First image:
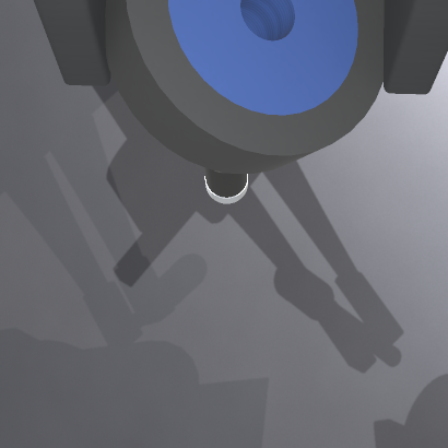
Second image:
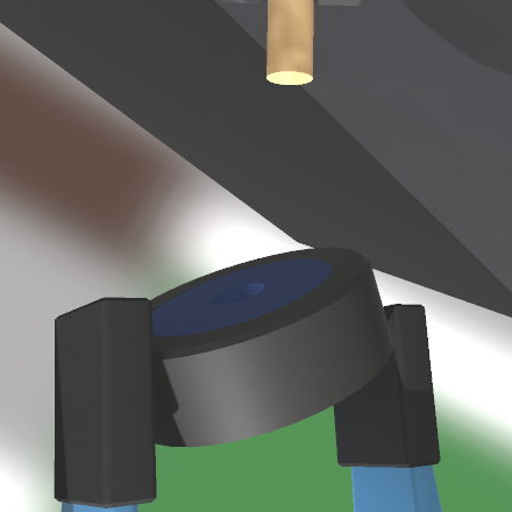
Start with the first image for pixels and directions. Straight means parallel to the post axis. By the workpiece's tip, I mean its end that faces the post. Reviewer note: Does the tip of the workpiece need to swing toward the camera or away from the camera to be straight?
The tip needs to swing 7° toward the camera.

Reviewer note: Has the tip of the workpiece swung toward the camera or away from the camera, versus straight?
The tip has swung 7° away from the camera.

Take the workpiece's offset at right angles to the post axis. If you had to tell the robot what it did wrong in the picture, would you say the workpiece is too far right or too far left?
I'd say it's too far right.

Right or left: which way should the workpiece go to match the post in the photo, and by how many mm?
Left, 1.6 mm

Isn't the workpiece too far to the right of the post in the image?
Yes

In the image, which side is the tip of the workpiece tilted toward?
Left

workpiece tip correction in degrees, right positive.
24

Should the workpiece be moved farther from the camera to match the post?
Yes

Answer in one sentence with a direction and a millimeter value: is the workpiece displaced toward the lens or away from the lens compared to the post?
It is displaced 16.9 mm toward the lens.
